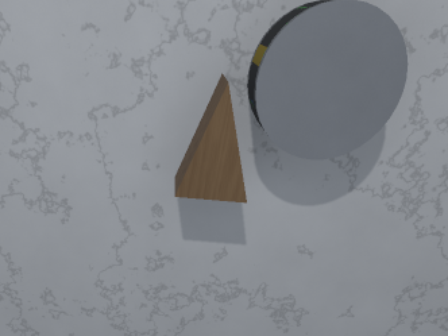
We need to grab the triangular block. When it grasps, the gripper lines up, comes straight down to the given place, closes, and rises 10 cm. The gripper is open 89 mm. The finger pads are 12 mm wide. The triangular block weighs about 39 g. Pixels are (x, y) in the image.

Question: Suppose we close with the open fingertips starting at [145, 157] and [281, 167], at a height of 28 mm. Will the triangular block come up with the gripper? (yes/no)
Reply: yes
